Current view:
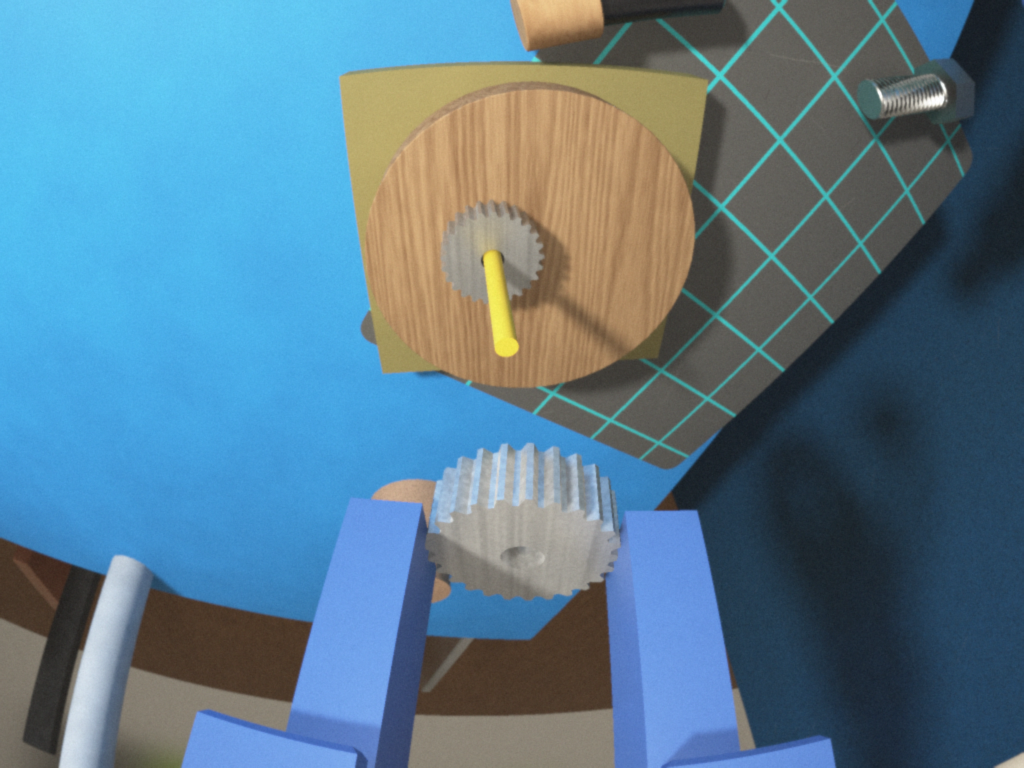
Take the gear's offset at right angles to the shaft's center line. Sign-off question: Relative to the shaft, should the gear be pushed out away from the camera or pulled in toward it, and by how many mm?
In toward the camera, 3 mm

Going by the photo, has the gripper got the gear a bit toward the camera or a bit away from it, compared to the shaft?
A bit away from the camera, 3 mm.

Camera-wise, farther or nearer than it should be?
Farther

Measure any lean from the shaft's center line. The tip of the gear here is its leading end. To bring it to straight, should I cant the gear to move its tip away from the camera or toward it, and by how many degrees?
Tip toward the camera, 3°

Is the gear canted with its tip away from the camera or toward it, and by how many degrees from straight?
Tip away from the camera, 3°

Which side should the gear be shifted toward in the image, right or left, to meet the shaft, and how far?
Right, 1 mm

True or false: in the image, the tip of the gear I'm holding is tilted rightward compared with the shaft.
True

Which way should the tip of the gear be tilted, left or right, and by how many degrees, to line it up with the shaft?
Left, 8 degrees
